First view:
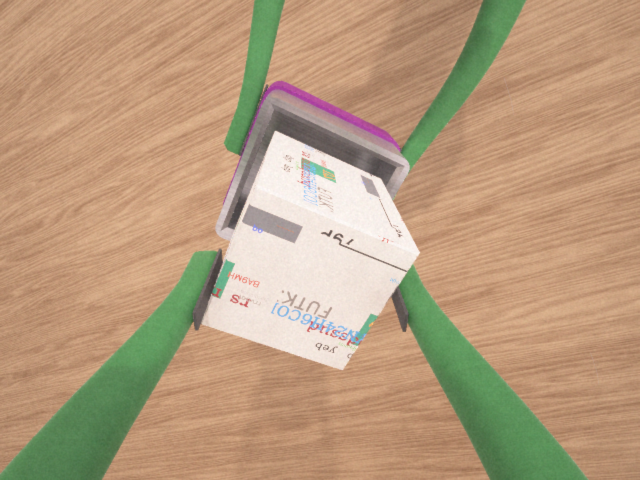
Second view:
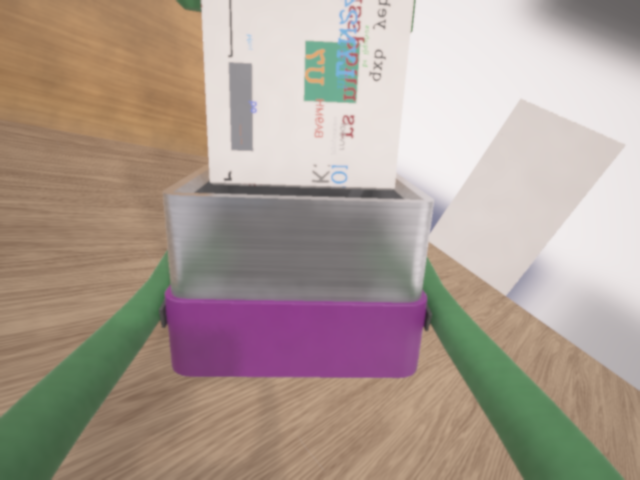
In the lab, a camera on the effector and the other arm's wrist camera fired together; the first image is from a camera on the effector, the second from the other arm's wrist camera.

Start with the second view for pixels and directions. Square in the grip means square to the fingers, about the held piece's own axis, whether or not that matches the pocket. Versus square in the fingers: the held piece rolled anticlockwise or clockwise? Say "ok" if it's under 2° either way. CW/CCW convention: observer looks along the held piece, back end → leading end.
Clockwise

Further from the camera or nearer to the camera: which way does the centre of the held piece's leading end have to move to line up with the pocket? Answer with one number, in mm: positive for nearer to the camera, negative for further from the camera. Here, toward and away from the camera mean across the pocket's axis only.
2.5

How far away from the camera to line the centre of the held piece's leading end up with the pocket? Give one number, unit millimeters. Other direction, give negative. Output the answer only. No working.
-2.5

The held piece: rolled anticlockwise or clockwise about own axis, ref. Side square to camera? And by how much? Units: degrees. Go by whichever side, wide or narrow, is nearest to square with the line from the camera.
0.3° anticlockwise

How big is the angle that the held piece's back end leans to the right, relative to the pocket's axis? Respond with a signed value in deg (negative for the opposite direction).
0.1

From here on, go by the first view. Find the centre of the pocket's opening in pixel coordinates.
[309, 199]

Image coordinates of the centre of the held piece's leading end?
[305, 204]

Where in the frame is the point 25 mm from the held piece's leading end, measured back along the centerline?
[305, 232]

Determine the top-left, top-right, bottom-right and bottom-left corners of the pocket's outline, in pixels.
[273, 110], [397, 168], [338, 272], [226, 229]

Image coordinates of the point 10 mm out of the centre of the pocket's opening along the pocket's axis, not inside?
[309, 209]

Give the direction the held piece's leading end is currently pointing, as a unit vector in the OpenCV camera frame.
[-0.03, -0.46, 0.89]

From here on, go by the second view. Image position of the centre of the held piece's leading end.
[303, 173]

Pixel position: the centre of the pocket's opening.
[301, 175]

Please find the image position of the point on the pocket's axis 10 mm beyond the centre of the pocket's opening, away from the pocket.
[302, 140]

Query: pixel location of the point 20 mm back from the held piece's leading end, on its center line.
[305, 101]

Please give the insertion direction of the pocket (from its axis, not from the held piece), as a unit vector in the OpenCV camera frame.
[-0.04, 0.95, 0.32]

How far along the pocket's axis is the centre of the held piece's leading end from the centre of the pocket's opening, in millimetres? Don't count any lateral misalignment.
0.2 mm

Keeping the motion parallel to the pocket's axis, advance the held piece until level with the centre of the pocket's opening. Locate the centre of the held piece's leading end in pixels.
[303, 174]

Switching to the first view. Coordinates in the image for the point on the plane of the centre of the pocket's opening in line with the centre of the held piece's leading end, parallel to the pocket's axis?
[305, 204]

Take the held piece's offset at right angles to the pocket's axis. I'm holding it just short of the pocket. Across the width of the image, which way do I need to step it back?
To the right.

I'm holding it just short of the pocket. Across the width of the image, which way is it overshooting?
To the left.
